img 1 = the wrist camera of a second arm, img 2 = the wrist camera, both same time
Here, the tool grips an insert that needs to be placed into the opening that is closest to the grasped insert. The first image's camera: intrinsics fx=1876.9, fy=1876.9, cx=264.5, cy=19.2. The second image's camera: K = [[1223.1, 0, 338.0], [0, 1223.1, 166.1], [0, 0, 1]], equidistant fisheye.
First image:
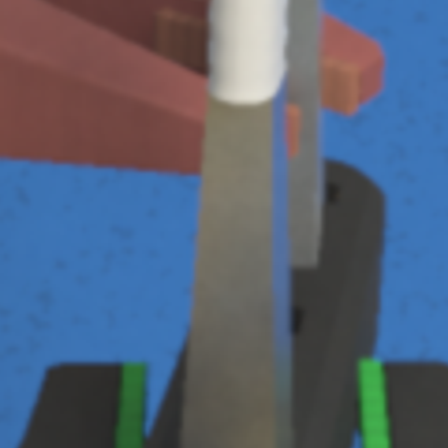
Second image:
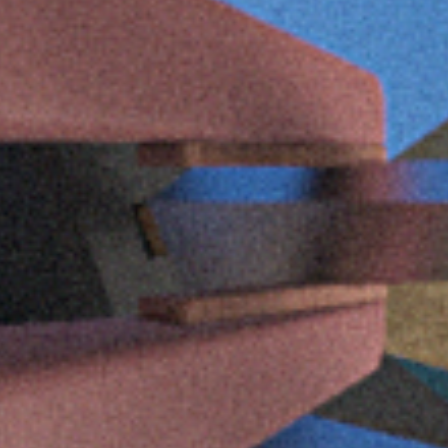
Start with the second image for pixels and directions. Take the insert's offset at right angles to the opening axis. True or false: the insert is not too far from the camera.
True
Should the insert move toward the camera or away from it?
away
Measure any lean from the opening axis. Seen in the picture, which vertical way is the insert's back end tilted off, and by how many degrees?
Up, 2.3°
